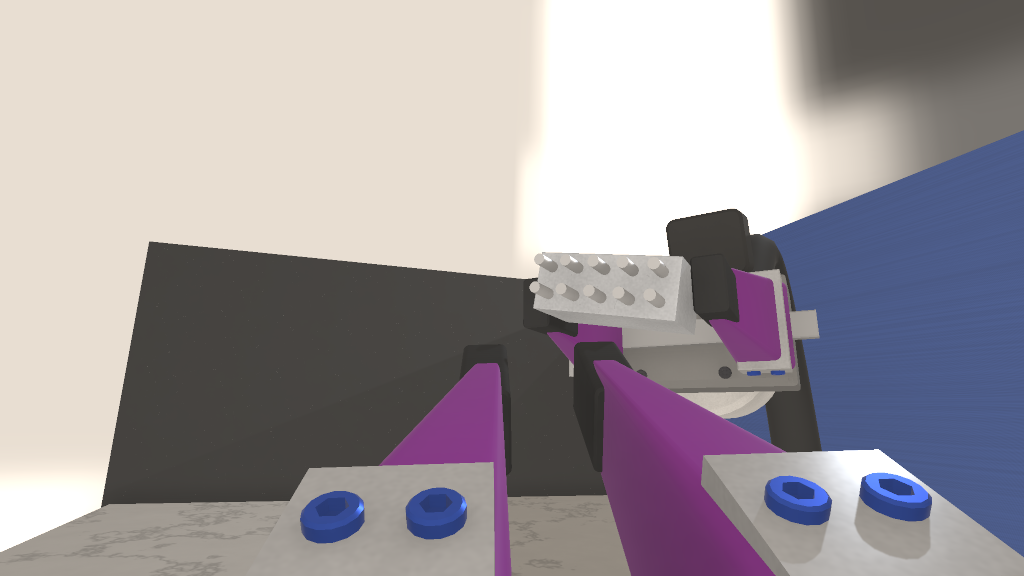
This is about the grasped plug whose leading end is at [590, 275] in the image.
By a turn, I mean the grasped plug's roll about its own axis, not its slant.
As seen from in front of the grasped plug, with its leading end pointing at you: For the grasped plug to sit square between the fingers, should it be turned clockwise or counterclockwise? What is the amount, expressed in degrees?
10° counterclockwise
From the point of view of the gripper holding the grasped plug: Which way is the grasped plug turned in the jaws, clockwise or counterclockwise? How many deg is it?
10° counterclockwise
